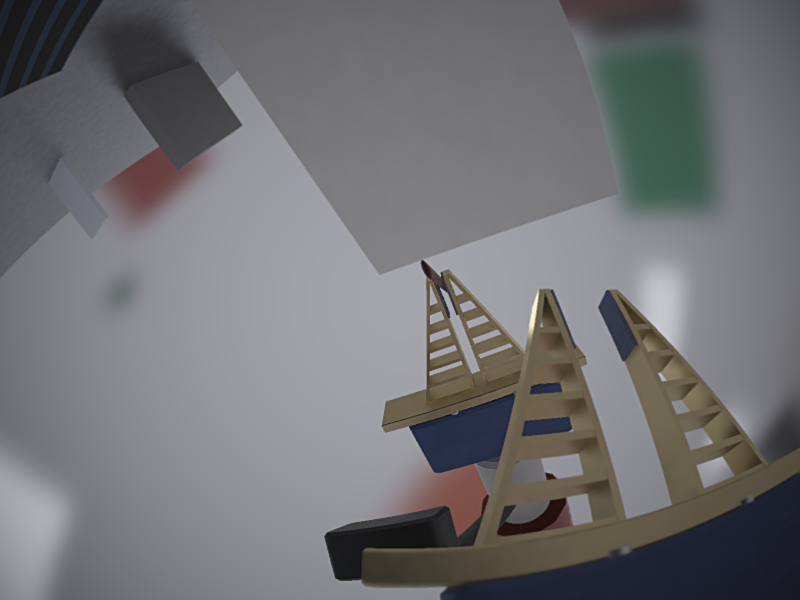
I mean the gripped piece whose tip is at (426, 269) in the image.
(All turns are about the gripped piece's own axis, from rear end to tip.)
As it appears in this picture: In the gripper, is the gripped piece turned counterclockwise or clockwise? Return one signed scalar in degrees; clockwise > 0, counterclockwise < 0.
-7
